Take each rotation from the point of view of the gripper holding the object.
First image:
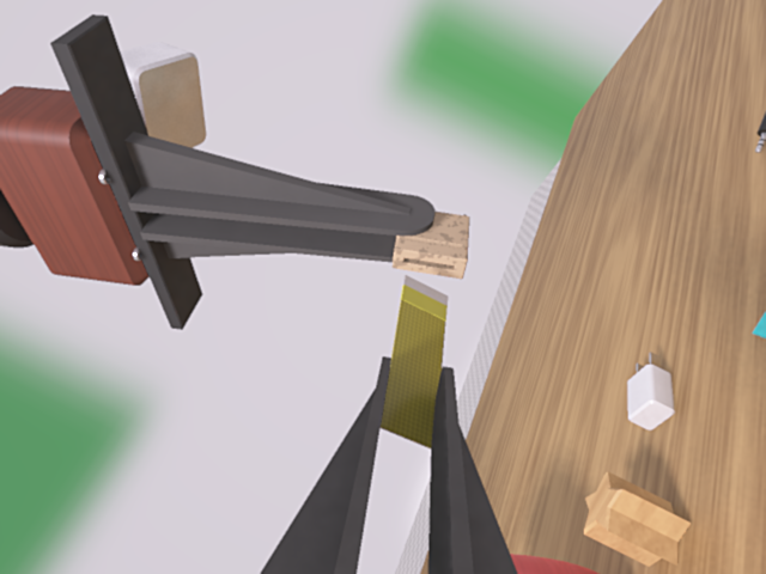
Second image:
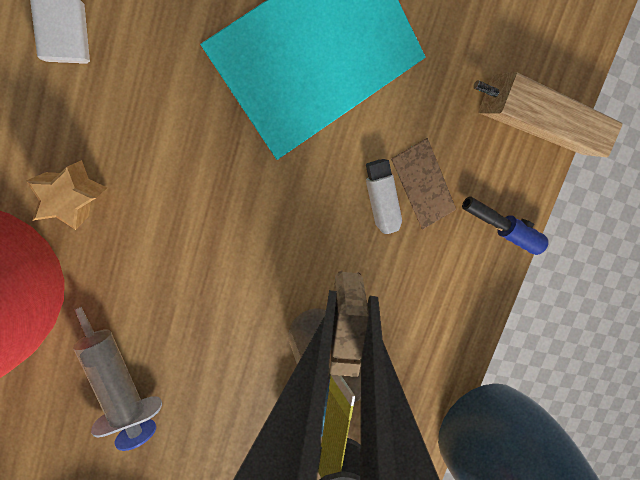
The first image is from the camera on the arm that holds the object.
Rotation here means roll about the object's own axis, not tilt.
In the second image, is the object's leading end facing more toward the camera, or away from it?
Toward
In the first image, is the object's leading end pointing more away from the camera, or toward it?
Away
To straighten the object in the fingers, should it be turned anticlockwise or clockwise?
Anticlockwise
